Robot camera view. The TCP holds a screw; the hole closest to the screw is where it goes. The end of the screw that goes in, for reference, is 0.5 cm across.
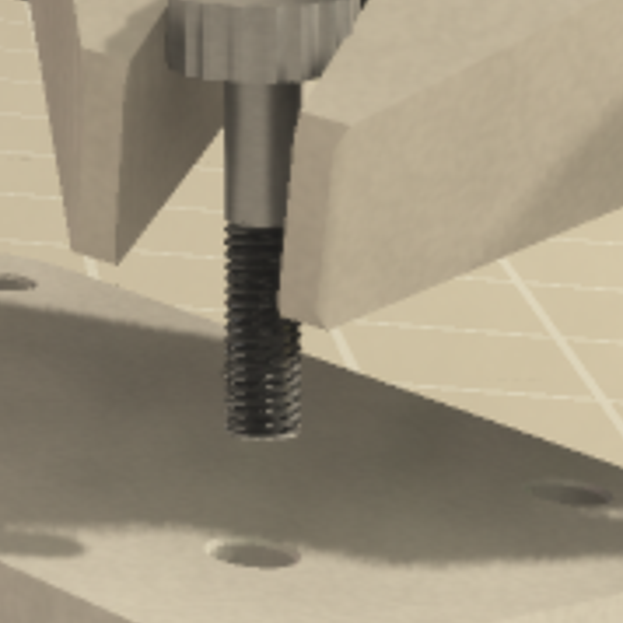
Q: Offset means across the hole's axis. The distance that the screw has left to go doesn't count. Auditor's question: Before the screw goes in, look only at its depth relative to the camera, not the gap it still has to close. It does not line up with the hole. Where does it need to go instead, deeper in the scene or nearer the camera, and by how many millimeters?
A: Deeper in the scene, 1.2 mm
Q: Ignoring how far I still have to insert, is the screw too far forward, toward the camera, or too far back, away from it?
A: It's too far forward.
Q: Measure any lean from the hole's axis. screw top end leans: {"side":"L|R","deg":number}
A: {"side":"L","deg":6}
